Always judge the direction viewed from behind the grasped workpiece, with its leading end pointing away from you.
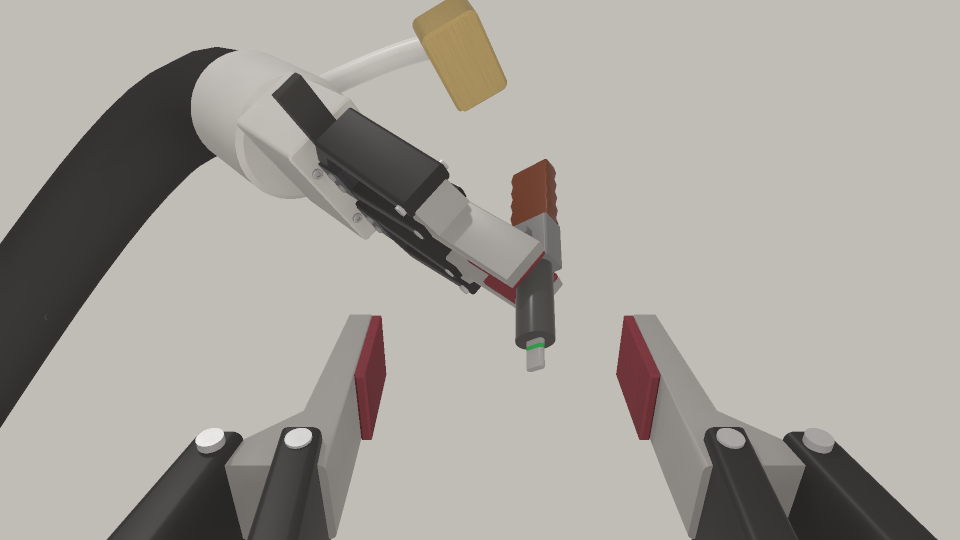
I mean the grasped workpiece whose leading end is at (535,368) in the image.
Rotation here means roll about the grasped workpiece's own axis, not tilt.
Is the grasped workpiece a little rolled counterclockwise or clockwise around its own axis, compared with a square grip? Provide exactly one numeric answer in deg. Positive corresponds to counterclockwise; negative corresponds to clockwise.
-16
